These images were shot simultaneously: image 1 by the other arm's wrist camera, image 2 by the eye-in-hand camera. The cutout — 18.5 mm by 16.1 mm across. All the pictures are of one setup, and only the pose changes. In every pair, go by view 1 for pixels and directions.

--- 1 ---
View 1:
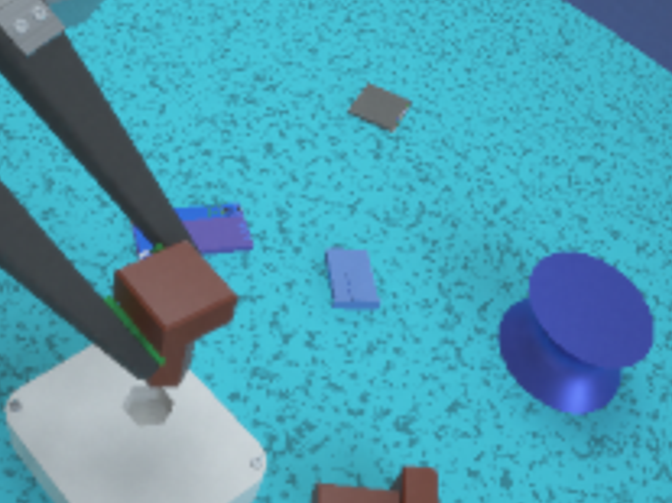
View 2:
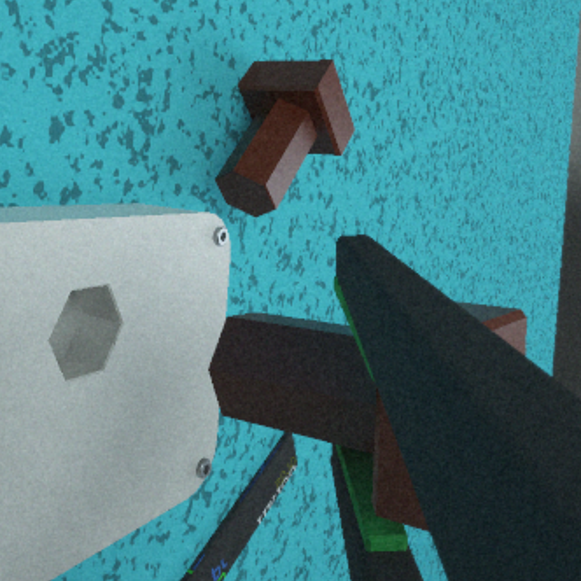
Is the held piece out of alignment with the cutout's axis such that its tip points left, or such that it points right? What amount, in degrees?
Left, 3 deg

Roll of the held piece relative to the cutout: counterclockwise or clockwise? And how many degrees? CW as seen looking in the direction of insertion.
Clockwise, 4 deg

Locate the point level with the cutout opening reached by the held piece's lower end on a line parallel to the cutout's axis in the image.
(158, 414)

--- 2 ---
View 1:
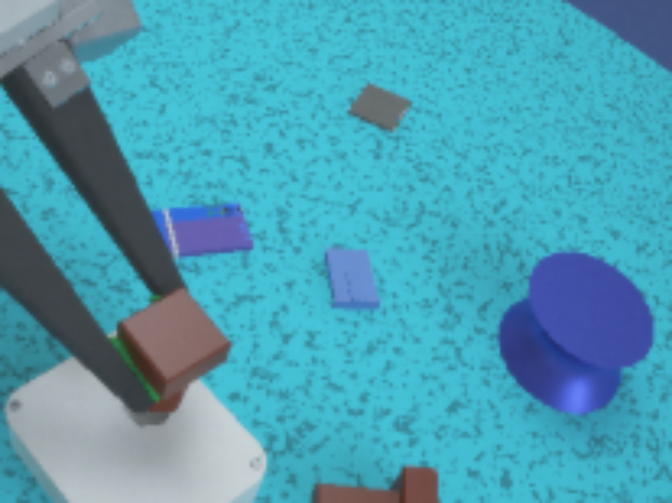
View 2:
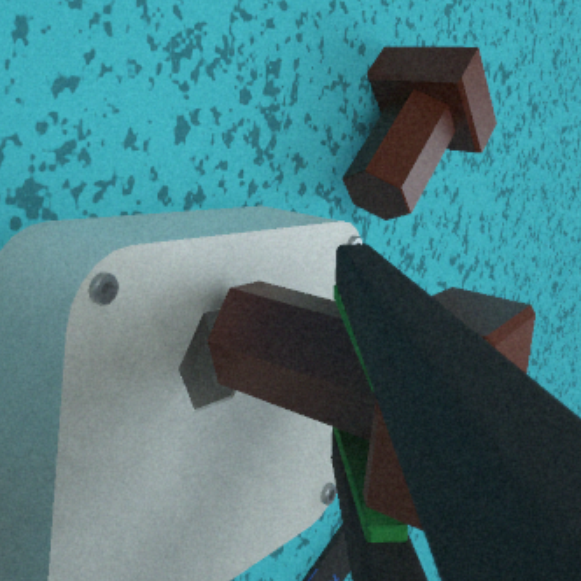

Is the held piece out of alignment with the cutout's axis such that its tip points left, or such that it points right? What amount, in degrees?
Left, 3 deg

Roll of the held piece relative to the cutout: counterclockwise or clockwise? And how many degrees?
Clockwise, 2 deg

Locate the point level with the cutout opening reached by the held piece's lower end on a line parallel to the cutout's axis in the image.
(161, 396)
